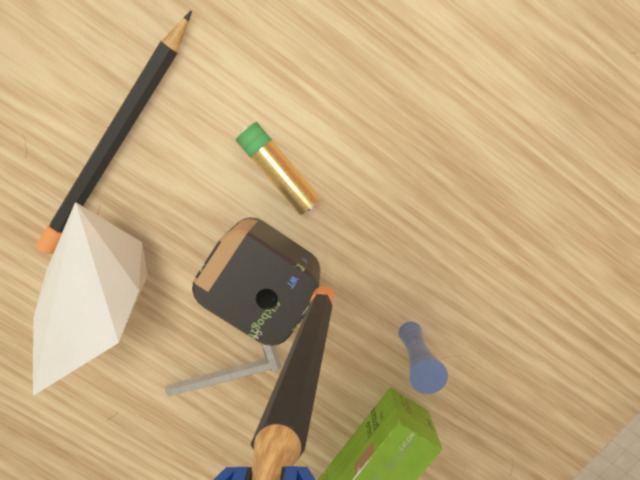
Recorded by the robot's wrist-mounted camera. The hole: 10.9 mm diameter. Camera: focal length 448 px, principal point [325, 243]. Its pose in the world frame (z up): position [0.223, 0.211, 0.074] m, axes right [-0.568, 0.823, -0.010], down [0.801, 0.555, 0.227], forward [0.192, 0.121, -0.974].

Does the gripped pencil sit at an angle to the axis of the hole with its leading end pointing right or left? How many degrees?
4.5° right

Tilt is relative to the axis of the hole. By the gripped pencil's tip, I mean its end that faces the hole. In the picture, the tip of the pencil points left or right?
right

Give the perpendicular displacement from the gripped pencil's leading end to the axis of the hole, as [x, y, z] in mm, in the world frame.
[18.9, -20.1, 0.0]

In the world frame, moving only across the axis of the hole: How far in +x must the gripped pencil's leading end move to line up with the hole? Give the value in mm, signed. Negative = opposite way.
+19

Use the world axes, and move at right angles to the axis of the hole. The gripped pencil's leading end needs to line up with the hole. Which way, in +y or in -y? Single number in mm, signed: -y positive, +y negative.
+20

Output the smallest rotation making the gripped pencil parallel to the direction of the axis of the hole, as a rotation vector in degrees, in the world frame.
[-7, 5, 0]

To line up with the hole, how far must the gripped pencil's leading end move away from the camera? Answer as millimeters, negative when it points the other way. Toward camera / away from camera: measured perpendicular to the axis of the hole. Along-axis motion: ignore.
+10

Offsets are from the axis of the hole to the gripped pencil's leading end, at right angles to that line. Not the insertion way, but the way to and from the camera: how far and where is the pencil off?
10 mm too close to the camera

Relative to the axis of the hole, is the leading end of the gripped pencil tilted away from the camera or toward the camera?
away

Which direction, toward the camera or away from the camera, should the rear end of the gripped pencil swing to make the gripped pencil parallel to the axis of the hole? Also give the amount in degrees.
6.9° away
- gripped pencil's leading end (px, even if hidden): [323, 296]
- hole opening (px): [266, 299]
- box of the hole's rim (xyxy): [255, 288, 278, 309]
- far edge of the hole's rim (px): [264, 309]
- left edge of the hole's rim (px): [255, 296]
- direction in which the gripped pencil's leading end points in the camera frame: [0.06, -0.09, 0.99]
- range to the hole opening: 21.8 cm
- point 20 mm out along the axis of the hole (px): [260, 315]
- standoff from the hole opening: 8 mm
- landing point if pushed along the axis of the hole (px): [323, 291]
